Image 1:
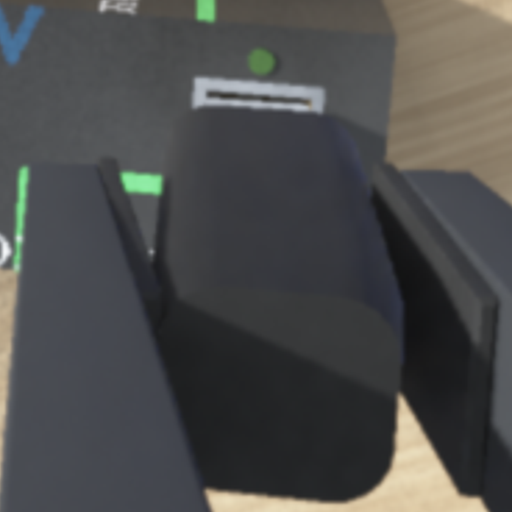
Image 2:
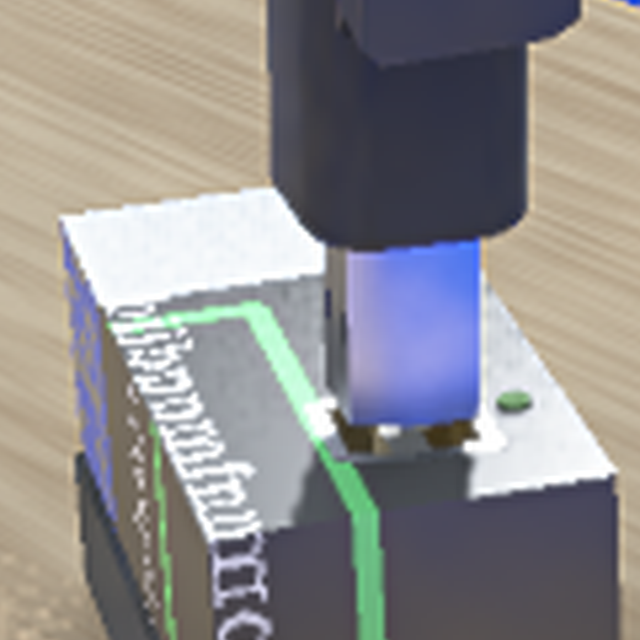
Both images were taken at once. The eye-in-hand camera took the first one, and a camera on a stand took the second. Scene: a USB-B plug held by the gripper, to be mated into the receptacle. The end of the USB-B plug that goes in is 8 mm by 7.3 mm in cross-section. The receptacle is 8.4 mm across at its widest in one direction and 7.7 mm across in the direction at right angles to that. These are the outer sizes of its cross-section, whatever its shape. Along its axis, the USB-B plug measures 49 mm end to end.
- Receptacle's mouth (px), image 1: (255, 139)
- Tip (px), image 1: (254, 145)
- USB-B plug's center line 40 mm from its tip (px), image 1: (270, 329)
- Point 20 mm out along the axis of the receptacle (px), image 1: (262, 227)
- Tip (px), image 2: (399, 400)
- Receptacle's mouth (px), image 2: (402, 422)
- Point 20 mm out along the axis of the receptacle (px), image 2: (384, 91)
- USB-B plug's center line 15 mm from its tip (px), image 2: (397, 152)
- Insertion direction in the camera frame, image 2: [0.02, 0.91, 0.40]
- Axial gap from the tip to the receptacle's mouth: 1.3 mm
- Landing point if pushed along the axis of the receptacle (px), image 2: (400, 421)
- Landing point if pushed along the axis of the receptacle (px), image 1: (253, 140)
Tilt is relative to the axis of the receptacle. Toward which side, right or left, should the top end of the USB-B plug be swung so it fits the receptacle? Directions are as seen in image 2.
left
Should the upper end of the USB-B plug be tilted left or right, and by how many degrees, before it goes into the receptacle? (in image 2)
Left, 2.4 degrees
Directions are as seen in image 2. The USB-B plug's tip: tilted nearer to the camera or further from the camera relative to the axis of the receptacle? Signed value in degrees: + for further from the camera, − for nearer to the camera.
-0.8
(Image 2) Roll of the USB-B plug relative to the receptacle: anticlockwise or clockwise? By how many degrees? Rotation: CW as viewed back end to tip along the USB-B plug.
Anticlockwise, 1.3°
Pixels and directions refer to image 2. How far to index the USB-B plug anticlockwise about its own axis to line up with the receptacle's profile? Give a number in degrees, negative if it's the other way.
-1.3
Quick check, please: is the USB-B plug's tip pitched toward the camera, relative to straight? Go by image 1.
No
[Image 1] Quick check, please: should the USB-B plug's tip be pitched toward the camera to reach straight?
Yes
